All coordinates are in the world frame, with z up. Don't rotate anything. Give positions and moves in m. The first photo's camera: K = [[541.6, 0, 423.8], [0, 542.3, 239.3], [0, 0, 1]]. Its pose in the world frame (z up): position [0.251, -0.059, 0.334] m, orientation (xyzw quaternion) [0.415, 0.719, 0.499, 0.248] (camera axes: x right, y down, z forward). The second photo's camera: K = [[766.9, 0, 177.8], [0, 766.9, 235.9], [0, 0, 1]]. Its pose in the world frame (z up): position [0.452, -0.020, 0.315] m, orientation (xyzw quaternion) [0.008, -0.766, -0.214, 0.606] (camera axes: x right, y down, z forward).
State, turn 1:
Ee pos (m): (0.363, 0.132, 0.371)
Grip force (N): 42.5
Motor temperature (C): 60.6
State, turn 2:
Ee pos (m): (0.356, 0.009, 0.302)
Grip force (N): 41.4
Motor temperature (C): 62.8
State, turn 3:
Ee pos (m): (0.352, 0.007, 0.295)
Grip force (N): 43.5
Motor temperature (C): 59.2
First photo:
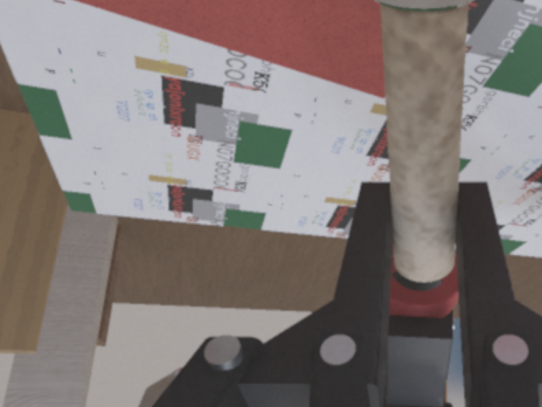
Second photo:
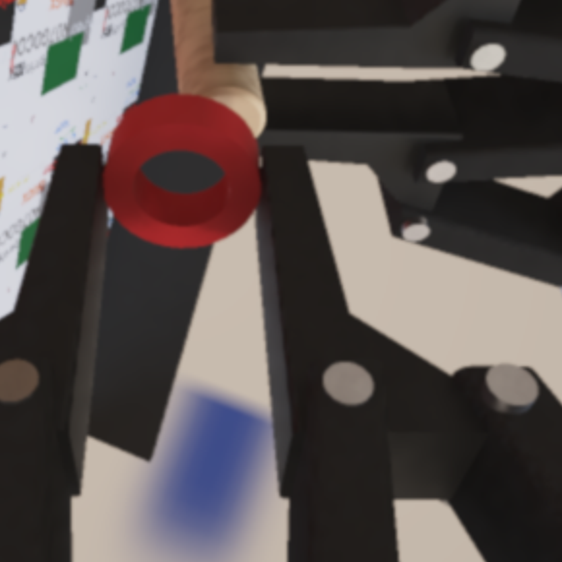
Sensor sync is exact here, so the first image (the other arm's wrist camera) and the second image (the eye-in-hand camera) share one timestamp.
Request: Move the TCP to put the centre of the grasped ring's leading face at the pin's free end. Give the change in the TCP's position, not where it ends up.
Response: (-0.009, -0.005, 0.003)
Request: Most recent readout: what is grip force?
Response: 43.5 N
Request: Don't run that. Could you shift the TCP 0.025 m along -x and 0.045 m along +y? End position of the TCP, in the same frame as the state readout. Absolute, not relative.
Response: (0.327, 0.052, 0.295)
